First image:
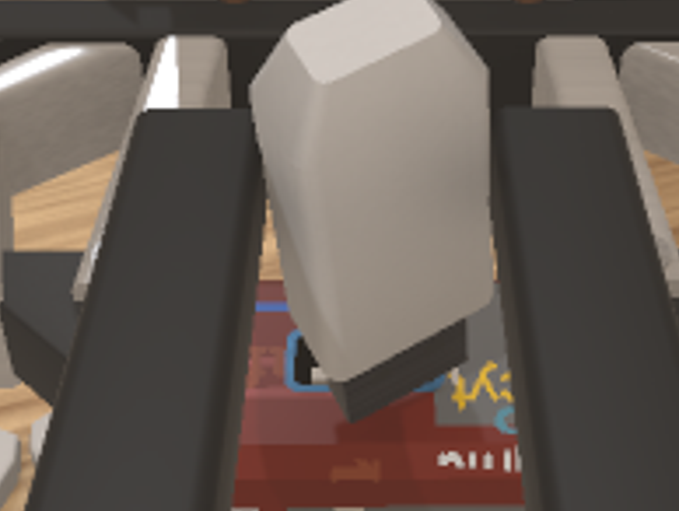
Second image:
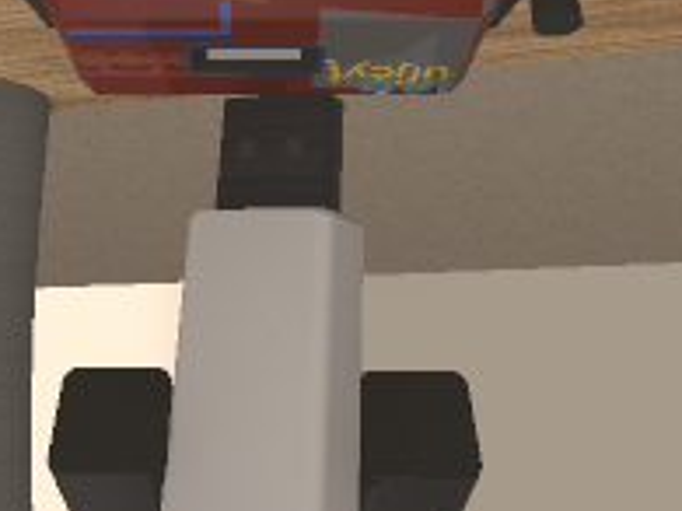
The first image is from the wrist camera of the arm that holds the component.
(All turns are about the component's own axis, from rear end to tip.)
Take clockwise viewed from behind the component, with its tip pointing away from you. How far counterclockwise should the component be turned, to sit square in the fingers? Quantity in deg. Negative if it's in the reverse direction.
-28
